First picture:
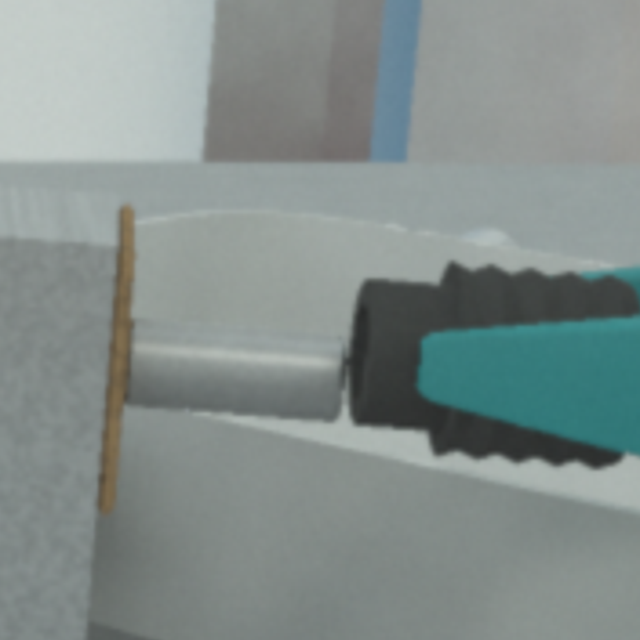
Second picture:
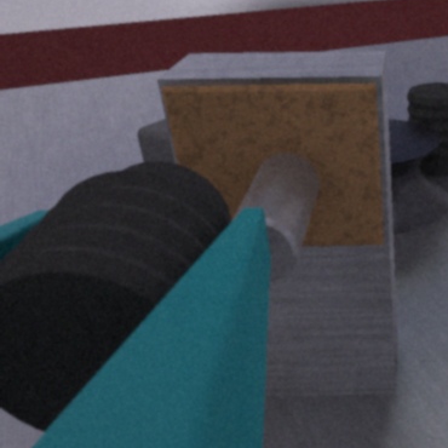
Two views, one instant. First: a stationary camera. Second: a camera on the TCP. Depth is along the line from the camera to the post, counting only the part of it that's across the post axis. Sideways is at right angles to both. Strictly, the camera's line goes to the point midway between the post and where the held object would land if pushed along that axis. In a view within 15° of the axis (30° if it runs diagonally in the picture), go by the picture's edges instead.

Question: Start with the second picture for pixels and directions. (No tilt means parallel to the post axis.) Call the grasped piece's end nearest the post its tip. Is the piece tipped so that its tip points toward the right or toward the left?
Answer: Its tip points toward the left.
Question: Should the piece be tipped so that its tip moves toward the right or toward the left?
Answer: Its tip should move toward the right.
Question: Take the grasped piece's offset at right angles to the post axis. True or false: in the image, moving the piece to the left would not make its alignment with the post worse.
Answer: False
